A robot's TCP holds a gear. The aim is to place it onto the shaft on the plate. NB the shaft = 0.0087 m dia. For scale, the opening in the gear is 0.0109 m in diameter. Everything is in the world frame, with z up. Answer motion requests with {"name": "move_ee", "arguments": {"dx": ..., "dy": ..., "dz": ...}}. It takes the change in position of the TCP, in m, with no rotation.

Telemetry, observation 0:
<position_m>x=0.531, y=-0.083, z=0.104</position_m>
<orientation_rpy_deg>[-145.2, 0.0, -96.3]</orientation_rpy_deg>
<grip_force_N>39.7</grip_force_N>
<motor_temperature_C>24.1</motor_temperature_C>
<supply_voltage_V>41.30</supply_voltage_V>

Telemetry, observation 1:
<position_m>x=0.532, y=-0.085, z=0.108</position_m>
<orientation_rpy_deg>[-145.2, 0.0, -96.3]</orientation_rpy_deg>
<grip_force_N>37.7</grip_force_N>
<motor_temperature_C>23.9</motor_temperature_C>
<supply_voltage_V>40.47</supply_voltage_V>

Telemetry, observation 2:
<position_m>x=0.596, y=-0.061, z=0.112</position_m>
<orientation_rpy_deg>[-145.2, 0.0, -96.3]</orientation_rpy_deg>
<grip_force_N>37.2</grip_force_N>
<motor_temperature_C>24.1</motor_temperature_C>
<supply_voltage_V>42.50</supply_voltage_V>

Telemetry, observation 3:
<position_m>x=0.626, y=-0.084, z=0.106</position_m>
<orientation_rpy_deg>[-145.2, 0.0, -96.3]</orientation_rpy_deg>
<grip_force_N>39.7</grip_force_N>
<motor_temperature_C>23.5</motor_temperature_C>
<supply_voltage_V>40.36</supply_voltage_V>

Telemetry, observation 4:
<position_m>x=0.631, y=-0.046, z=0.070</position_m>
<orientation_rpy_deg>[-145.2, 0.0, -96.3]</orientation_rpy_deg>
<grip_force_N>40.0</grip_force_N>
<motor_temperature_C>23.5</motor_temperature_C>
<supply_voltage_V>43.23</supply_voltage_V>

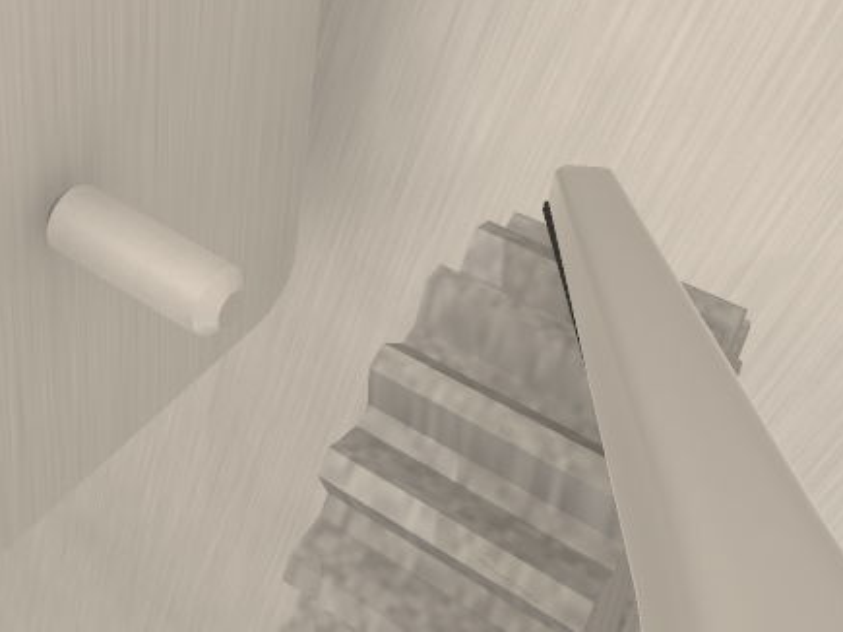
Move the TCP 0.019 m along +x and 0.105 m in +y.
{"name": "move_ee", "arguments": {"dx": 0.019, "dy": 0.105, "dz": 0.000}}
